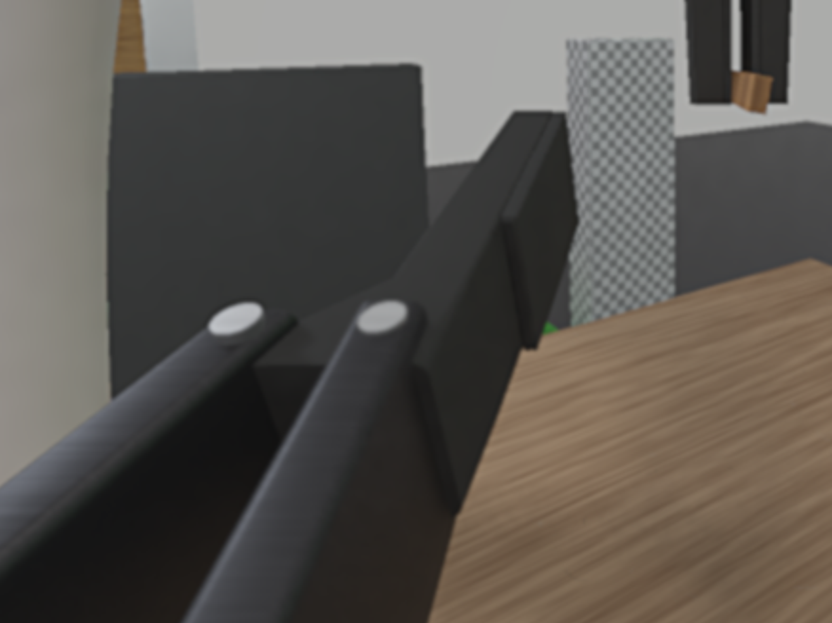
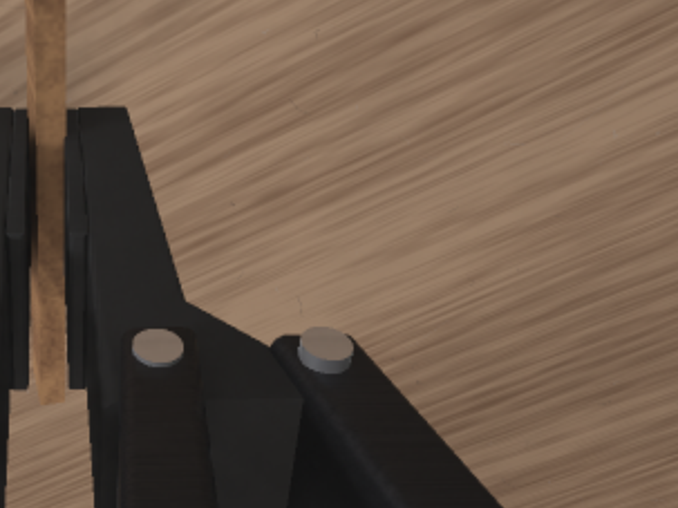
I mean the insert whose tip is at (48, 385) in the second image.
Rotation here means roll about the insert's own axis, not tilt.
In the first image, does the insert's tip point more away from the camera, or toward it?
Toward

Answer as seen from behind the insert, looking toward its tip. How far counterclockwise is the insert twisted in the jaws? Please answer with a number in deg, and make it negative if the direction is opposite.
9

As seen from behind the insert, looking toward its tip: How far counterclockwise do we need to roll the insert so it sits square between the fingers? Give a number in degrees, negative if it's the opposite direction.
-9

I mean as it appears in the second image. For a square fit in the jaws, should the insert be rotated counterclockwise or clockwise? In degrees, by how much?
Clockwise, 9°

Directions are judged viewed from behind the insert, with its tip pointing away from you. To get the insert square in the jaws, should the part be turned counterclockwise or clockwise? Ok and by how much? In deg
Clockwise, 9°
